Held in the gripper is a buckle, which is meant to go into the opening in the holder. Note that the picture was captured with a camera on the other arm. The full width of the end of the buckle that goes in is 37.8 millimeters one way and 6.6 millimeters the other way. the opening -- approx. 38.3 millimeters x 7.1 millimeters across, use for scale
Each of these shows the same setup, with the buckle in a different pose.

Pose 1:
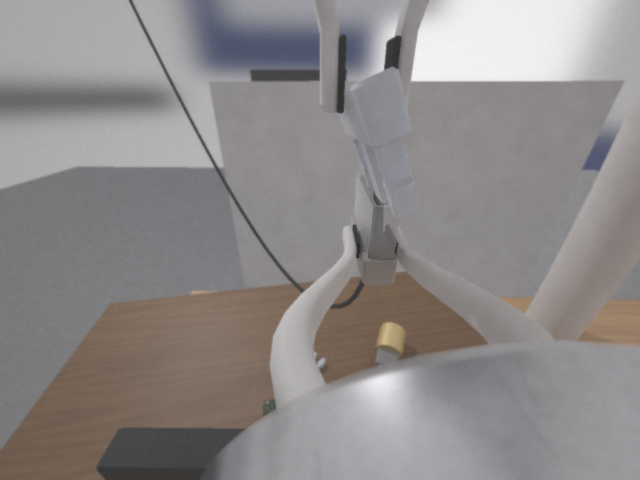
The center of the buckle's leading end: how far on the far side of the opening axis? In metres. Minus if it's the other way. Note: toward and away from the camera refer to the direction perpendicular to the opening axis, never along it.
-0.021
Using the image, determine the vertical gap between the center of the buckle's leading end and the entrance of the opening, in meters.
0.004

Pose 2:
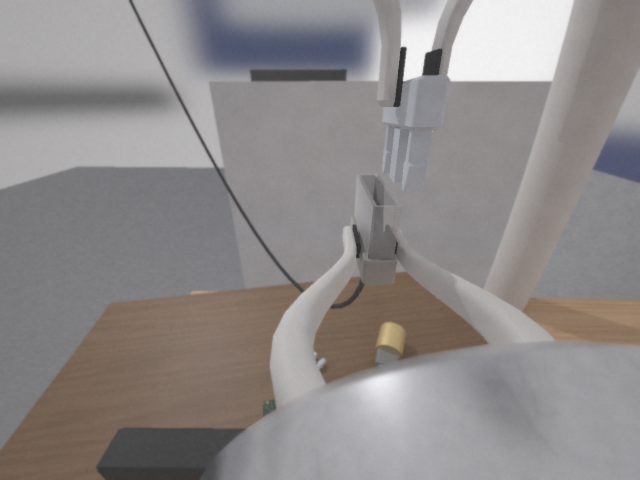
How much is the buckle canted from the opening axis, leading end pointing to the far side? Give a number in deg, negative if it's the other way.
-3
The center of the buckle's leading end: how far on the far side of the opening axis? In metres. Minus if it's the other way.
0.004
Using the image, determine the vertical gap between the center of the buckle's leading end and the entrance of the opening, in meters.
0.003

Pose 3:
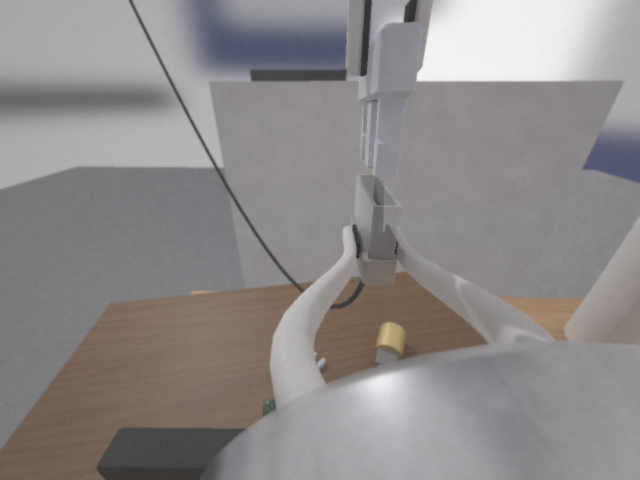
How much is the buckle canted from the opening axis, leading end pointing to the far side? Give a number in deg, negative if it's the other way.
-4
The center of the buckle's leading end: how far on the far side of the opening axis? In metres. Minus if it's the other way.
-0.013
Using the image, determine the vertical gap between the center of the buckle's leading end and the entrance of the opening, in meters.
0.012

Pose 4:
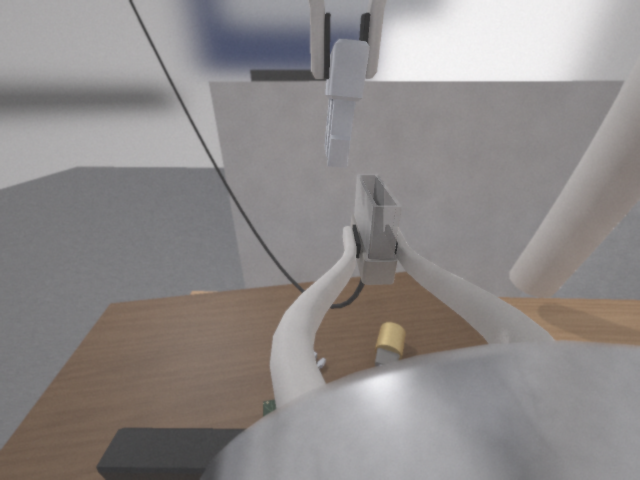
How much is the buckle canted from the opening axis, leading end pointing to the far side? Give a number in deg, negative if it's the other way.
-1
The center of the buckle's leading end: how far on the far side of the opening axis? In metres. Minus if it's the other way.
0.000
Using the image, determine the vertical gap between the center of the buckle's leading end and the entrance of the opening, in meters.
0.012

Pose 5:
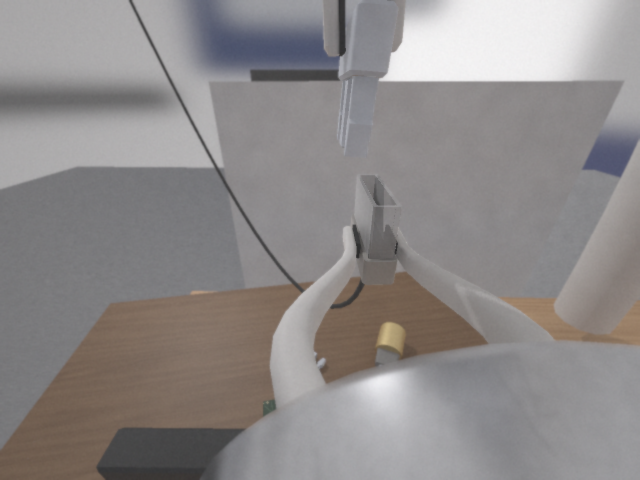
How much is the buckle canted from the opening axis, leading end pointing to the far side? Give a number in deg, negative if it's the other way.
-1
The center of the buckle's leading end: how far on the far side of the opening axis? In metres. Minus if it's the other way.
-0.010
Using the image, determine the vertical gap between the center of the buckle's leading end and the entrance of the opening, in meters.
0.017

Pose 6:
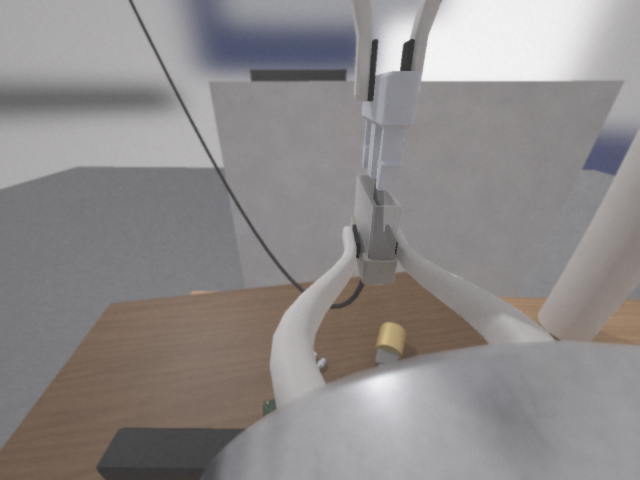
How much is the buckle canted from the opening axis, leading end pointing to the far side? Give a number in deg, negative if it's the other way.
0
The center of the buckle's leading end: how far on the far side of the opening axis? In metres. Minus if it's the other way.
0.000
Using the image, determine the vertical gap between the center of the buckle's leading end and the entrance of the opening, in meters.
0.005

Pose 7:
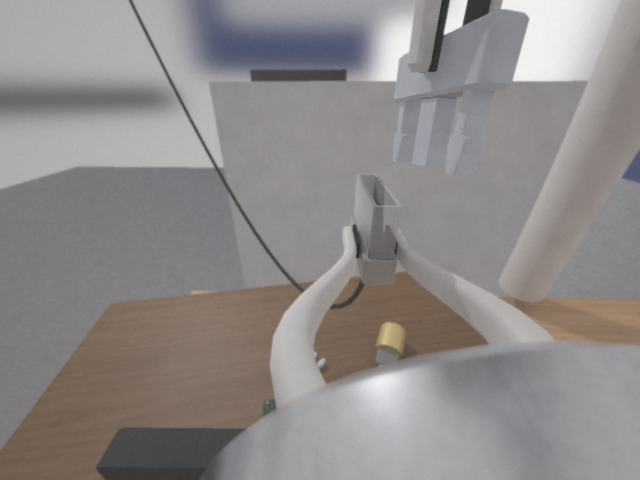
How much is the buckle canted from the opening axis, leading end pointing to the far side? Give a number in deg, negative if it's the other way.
-7
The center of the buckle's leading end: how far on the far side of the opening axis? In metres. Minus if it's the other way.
-0.013
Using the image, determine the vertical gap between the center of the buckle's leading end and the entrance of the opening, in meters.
0.013

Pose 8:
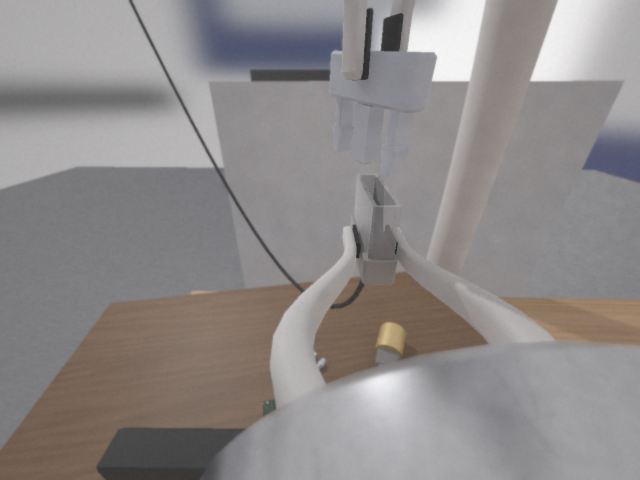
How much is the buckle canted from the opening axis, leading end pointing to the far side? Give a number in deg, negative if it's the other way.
6
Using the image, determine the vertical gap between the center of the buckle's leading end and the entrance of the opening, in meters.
0.011
